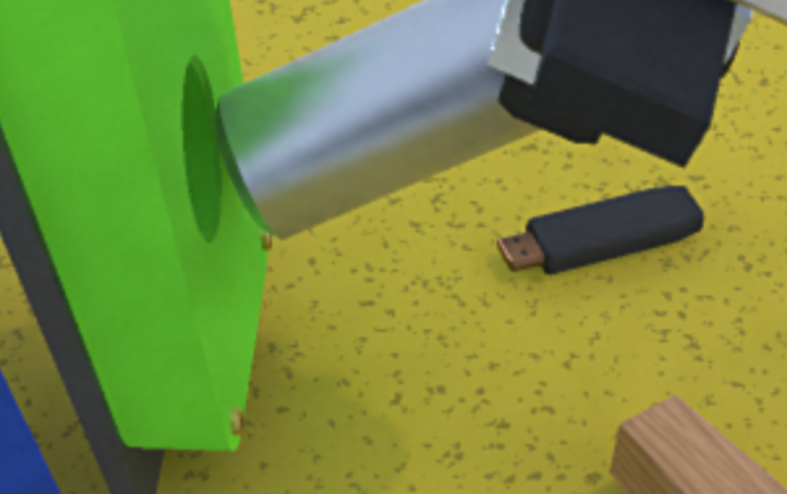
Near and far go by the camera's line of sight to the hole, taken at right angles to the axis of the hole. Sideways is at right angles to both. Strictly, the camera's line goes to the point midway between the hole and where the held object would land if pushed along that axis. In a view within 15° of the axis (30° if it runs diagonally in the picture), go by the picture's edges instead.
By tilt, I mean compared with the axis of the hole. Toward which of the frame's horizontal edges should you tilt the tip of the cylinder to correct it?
Toward the top edge
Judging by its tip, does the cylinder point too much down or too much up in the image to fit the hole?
down
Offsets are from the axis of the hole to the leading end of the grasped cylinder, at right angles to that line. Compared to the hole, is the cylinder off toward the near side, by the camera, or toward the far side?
Toward the far side, 6.2 mm.
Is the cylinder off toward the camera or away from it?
away
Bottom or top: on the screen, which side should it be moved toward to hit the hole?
top
